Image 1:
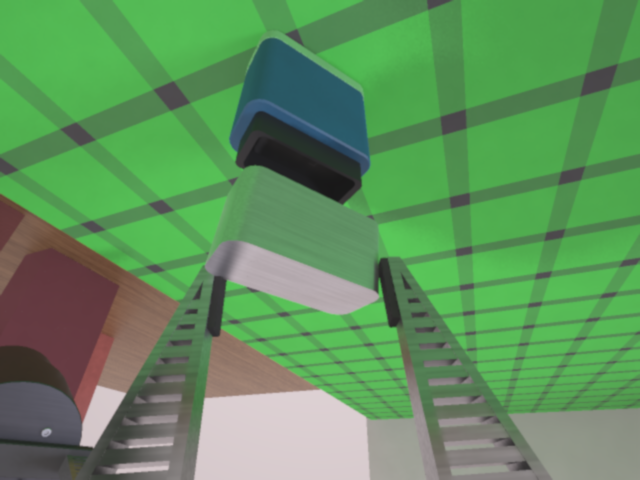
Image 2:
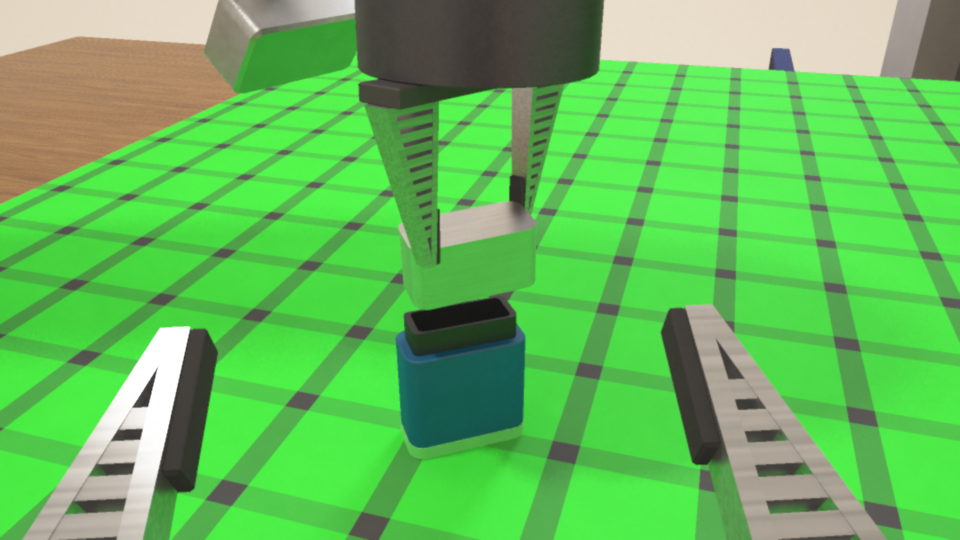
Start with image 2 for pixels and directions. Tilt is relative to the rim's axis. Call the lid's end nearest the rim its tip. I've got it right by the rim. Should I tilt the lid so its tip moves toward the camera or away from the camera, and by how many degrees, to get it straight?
Tip toward the camera, 5°
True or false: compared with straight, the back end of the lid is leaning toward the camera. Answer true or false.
true
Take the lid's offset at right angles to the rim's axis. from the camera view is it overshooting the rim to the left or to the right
to the right
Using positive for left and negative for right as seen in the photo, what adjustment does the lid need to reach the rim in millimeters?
+3.8 mm
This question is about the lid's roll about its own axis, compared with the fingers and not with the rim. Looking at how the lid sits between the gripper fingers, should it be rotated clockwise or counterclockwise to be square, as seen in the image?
Counterclockwise
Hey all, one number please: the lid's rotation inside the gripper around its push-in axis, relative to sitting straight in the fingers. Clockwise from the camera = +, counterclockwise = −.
31°
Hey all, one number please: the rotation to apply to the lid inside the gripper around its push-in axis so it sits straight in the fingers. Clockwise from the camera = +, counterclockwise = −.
-31°
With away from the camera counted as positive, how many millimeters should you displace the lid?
0.9 mm
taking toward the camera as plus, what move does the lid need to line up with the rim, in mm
-0.9 mm
